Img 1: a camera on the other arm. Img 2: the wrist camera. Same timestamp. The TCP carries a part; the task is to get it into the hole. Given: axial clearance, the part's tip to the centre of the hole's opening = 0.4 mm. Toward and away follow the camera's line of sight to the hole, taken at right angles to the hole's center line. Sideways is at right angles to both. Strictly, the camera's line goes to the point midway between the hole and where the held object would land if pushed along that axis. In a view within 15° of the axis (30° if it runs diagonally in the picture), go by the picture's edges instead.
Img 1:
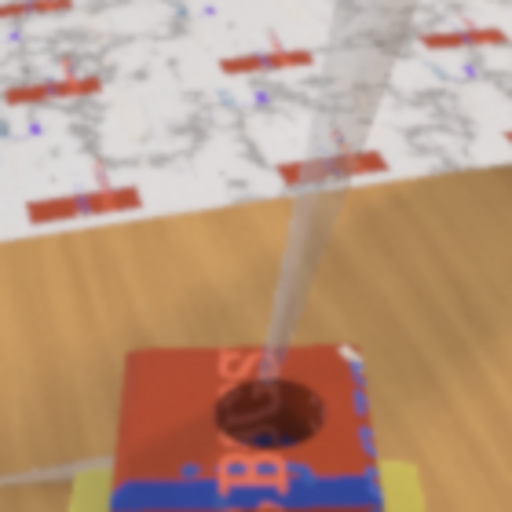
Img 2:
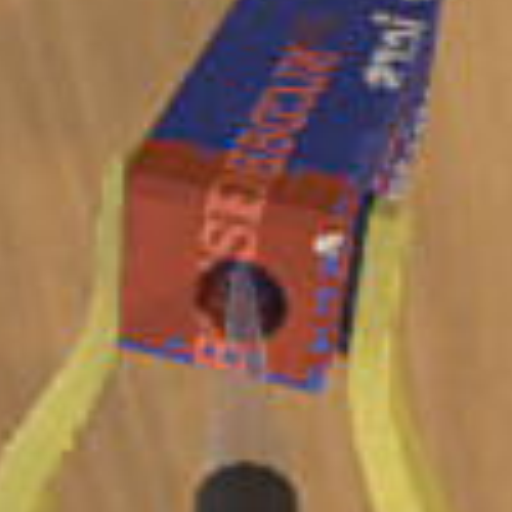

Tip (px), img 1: (266, 379)
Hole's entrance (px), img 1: (269, 412)
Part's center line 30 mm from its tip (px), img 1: (347, 101)
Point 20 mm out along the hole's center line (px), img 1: (268, 238)
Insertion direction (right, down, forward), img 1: [0.01, 0.85, 0.52]
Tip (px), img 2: (242, 267)
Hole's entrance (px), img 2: (240, 300)
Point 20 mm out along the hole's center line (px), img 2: (189, 407)
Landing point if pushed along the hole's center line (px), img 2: (242, 265)
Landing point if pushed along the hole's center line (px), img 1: (267, 382)
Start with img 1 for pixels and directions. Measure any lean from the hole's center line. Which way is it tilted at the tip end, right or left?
left
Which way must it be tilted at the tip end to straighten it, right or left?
right
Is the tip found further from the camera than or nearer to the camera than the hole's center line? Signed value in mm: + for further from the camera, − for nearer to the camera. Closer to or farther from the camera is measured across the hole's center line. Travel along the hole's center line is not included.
4.9
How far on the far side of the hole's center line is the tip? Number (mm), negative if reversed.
4.9
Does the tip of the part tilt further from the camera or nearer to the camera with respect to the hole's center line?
Nearer
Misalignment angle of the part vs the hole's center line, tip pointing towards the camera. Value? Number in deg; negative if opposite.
9
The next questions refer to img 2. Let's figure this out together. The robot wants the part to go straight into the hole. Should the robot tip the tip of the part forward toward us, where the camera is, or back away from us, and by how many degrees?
Forward toward us, 13 degrees.
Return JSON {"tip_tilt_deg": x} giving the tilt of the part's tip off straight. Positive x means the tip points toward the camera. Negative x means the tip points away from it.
{"tip_tilt_deg": -13}
